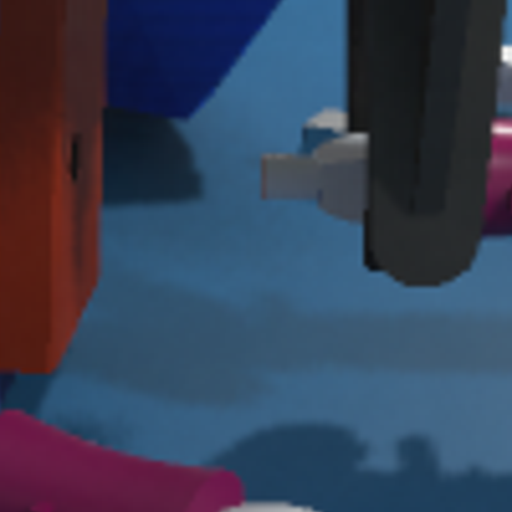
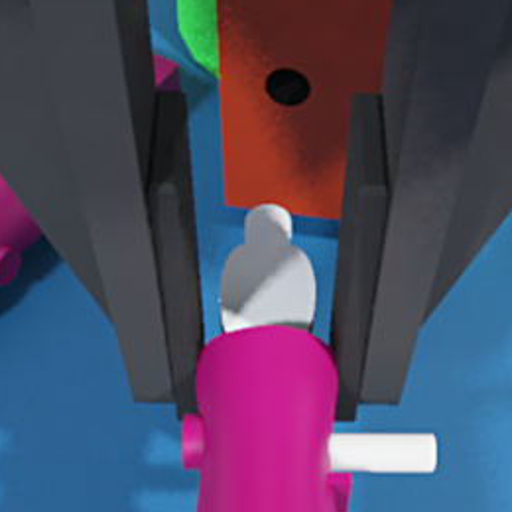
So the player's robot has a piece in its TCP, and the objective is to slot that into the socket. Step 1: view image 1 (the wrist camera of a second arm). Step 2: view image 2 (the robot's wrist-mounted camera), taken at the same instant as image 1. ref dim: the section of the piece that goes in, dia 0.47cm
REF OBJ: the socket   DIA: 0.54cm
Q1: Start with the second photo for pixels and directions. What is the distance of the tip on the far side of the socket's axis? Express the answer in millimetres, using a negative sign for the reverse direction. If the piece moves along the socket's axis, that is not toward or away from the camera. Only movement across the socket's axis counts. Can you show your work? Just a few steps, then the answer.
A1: The second photo: tip at (268, 220), socket at (287, 87)
The first photo: tip at (262, 177), socket at (74, 157)
Let g be the gap along the axis, d the offset away from the second photo's camera, and s the offset to the right in the second photo
s ≈ 1.0 mm
In the second photo it looks 13.2 mm out along the axis: 0.65 g + 0.76 d - 0.01 s = 13.2
In the first photo it looks 19.3 mm out along the axis: 0.99 g + 0.03 d + 0.16 s = 19.3
Solving: g = 19.3 mm, d = 0.9 mm
Final answer: +0.9
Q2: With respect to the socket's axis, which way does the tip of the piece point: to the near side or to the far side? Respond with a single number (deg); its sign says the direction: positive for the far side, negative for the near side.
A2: +2
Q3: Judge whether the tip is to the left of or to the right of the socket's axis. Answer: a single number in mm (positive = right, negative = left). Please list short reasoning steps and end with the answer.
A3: Tip at (268, 220), socket at (287, 87)
Gap along the axis ≈ 19.4 mm
Pushed straight in, it lands at (295, 94)
Its miss has a component of 9.0 px right
Scale that way ≈ 8.79 px/mm
Offset = 9.0 / 8.79 = 1.0 mm
Final answer: +1.0
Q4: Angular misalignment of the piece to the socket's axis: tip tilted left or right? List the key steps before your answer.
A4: Tip at (268, 220)
30 mm back along its center line: (266, 470)
If it were straight, that would be at (213, 469)
The difference has a component of 50.8 px right
At about 11.26 px/mm, that's 50.8 / 11.26 = 4.5 mm
Its back end leans asin(4.5 / 30) = 9° that way, so its tip points left
Final answer: Left
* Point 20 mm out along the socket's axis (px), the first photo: (267, 173)
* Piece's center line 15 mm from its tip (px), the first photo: (407, 178)
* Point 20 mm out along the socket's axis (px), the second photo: (258, 217)
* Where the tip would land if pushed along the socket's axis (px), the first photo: (76, 162)
